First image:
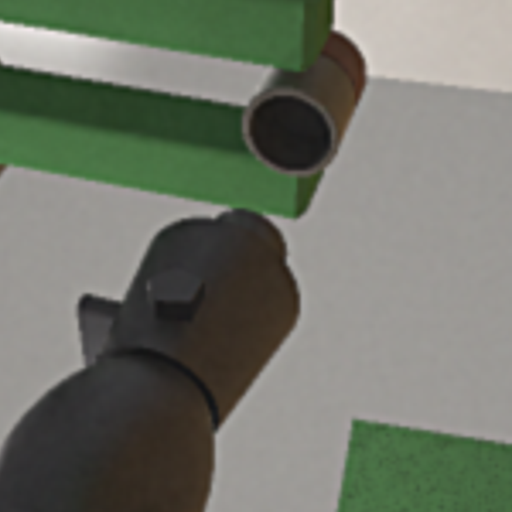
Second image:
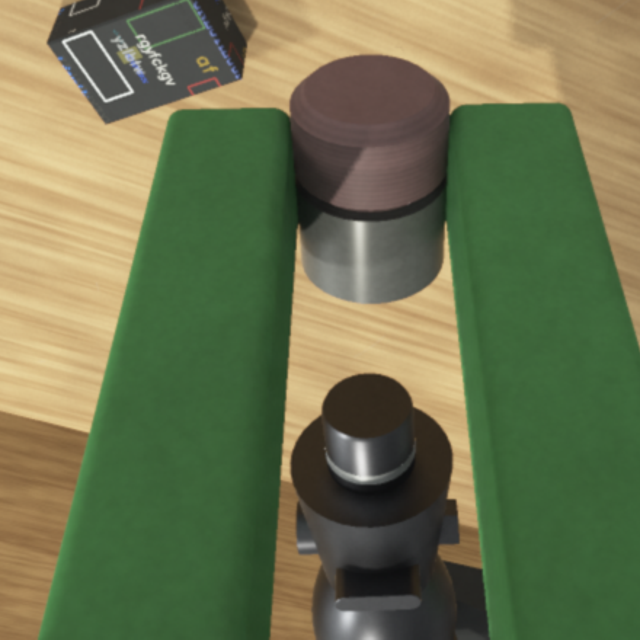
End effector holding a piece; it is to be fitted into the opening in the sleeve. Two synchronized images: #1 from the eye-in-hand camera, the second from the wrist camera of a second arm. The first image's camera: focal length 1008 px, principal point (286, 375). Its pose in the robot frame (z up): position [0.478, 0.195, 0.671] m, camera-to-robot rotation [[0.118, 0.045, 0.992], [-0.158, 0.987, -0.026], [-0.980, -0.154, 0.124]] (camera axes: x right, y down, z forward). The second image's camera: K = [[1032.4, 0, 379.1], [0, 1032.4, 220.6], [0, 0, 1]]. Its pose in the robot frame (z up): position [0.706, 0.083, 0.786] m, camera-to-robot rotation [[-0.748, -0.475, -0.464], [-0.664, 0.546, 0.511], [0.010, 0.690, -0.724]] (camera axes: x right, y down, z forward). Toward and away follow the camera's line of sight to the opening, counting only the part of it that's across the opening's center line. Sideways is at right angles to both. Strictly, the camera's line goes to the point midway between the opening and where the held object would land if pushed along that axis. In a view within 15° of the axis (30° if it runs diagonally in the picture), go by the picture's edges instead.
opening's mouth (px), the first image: (289, 134)
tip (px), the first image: (248, 243)
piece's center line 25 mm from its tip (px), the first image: (186, 346)
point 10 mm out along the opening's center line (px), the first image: (273, 166)
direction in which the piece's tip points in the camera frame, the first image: [0.31, -0.65, 0.69]
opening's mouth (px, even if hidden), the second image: (372, 256)
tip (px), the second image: (366, 404)
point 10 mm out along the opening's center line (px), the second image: (373, 315)
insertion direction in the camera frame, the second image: [-0.01, -0.77, -0.63]
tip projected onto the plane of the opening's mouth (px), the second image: (362, 248)
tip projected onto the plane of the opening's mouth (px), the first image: (298, 141)
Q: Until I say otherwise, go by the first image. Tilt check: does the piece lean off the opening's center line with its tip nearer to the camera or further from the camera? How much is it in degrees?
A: 1.2° further
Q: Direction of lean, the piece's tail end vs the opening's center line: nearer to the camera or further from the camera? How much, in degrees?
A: 1.2° nearer
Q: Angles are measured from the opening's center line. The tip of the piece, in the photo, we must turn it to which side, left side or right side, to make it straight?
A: left
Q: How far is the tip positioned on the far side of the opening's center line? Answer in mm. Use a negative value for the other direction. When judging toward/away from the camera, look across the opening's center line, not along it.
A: 0.6
